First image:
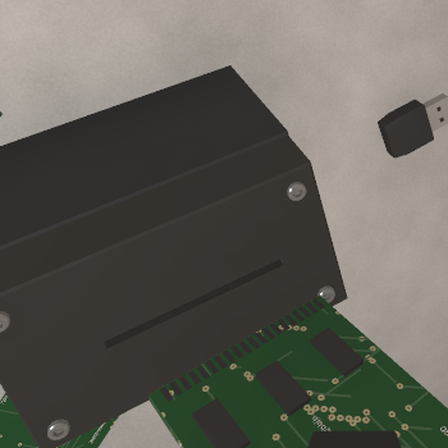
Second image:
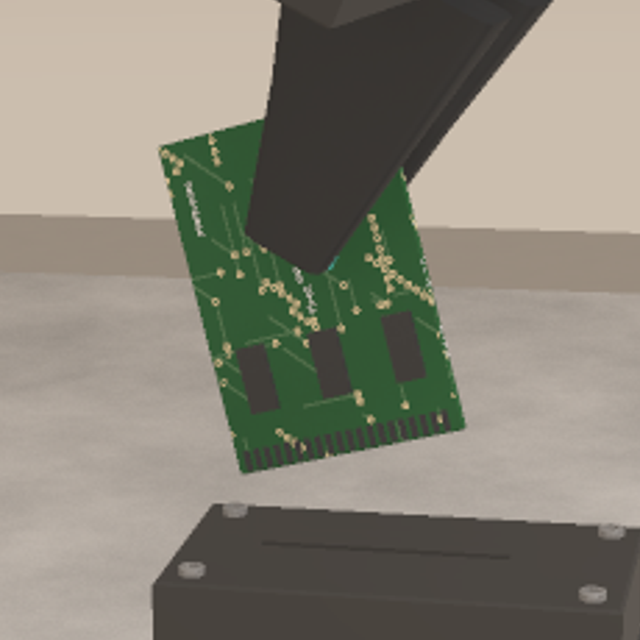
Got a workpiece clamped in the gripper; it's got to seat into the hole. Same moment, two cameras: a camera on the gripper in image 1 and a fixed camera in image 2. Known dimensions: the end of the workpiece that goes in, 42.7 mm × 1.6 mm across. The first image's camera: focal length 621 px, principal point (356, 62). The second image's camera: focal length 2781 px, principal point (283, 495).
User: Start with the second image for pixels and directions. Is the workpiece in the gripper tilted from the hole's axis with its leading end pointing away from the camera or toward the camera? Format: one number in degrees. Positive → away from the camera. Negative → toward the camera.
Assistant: -11

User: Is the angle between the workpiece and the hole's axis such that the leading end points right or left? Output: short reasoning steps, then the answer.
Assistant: Leading end at (352, 452)
20 mm back along its center line: (323, 338)
If it were straight, that would be at (351, 338)
The difference has a component of 28.9 px left
At about 5.92 px/mm, that's 28.9 / 5.92 = 4.9 mm
Its back end leans asin(4.9 / 20) = 14° that way, so its leading end points right
=> right

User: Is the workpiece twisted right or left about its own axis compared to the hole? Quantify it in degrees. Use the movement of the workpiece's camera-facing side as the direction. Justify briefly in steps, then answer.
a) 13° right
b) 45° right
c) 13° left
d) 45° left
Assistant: Across its leading end, its midline runs from (244, 474) to (463, 429)
Matched to the hole, that would run from (235, 478) to (471, 425)
So it's rolled about 13° left
=> c

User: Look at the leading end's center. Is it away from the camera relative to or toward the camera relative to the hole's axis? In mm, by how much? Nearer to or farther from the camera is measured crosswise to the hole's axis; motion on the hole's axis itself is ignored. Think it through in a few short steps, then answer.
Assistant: The second image: leading end at (352, 452), hole at (384, 550)
The first image: leading end at (242, 342), hole at (198, 301)
Let g be the gap along the axis, d the offset away from the second image's camera, and s the offset to the right in the second image
s ≈ -5.6 mm
In the second image it looks 16.7 mm out along the axis: 0.95 g + 0.33 d = 16.7
In the first image it looks 11.6 mm out along the axis: 0.62 g + 0.77 d + 0.17 s = 11.6
Solving: g = 16.5 mm, d = 3.0 mm
=> away, 3.0 mm

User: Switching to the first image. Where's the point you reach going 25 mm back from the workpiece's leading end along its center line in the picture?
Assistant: (314, 422)

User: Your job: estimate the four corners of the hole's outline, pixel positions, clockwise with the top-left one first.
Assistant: (103, 342), (281, 258), (283, 265), (106, 349)

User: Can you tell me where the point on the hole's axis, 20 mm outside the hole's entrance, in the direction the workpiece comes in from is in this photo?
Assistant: (217, 360)

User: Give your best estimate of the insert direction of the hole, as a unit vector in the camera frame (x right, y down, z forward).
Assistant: [-0.42, -0.28, 0.87]

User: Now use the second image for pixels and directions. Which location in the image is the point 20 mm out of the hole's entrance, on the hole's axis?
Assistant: (384, 438)

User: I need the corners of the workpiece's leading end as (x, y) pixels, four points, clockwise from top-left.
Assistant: (242, 475), (246, 473), (465, 428), (462, 430)

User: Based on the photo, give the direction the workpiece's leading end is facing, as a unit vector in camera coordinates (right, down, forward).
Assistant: [0.25, 0.96, 0.10]

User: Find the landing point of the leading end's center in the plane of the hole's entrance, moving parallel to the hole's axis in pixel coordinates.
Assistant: (352, 544)

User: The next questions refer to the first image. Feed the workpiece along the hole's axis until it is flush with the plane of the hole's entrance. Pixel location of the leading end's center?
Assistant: (224, 296)

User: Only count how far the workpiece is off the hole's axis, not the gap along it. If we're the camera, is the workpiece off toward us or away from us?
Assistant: away from us

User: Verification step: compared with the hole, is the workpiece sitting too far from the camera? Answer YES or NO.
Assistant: YES

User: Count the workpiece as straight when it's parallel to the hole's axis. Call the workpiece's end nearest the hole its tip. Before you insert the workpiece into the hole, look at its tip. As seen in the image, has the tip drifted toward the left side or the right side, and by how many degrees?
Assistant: The left side, 16 degrees

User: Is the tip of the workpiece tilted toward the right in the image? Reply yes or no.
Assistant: no
